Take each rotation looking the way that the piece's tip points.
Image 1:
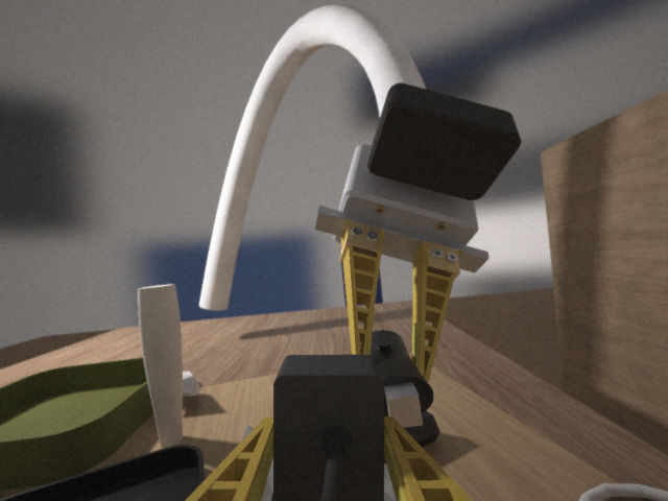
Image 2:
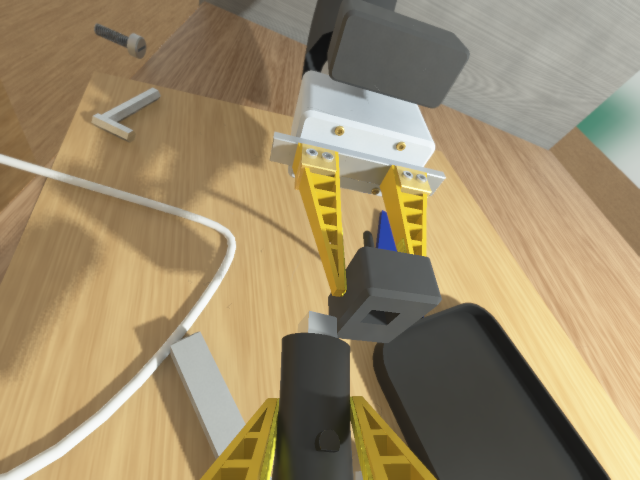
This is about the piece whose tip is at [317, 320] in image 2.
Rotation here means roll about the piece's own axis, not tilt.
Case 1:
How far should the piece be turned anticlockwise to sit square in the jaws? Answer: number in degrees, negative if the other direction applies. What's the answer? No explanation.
+24
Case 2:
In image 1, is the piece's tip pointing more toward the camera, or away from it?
Toward
